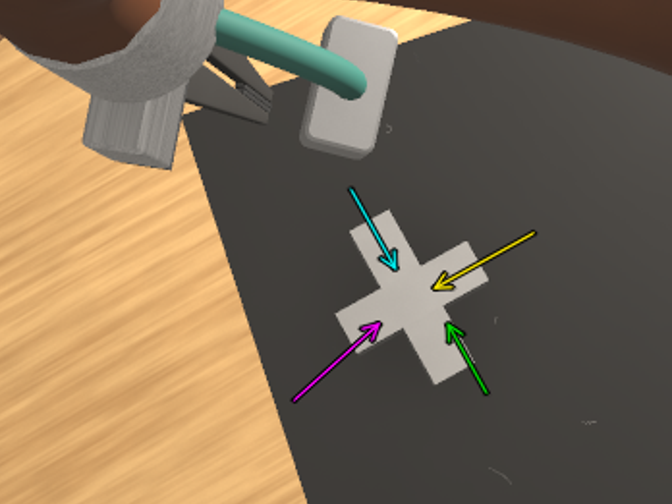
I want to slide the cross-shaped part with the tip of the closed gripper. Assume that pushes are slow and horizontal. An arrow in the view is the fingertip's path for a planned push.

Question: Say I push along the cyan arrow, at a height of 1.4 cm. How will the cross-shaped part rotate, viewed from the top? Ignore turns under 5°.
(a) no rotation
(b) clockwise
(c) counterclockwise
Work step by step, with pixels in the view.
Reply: The push goes from (351, 189) to (395, 268).
In the view, it goes mostly down.
The center of mass is at (411, 299).
The push's line passes through the center of mass.
Pushing down, through the center of mass, slides it with almost no turn.
Answer: a
